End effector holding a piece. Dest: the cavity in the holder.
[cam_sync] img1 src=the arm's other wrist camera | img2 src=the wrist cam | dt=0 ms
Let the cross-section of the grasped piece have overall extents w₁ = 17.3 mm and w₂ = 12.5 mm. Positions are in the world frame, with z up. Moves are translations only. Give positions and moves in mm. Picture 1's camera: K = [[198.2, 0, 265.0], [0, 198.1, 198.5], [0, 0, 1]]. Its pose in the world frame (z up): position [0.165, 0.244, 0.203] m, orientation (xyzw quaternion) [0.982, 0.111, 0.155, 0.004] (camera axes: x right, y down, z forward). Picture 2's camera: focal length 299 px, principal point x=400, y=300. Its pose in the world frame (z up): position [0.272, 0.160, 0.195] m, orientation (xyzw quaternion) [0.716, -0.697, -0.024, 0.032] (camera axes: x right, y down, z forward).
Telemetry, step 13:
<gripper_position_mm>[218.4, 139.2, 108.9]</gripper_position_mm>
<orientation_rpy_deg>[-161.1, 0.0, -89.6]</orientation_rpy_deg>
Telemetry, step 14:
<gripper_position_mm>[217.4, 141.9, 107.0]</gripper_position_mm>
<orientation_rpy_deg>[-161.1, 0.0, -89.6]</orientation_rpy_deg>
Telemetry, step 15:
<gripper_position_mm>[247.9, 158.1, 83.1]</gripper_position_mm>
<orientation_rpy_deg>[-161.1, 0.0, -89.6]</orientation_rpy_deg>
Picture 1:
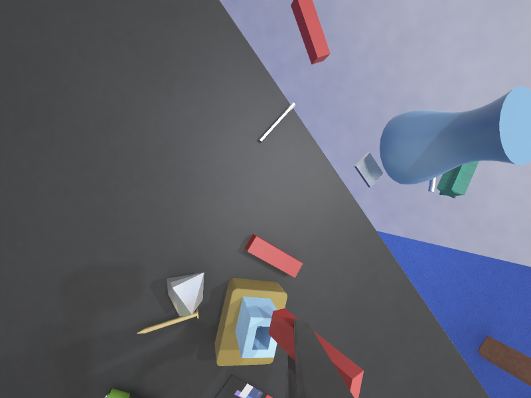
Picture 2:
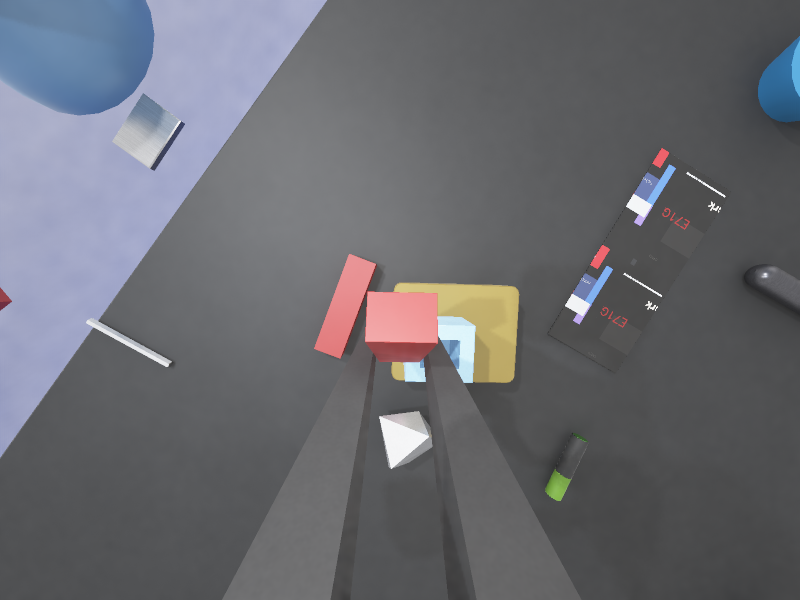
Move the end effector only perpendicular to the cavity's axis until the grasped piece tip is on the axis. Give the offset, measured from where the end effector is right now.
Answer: [-4.4, -19.3, 0.0]

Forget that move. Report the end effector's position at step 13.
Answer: [218.4, 139.2, 108.9]

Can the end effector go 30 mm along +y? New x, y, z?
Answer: [247.9, 188.1, 83.1]
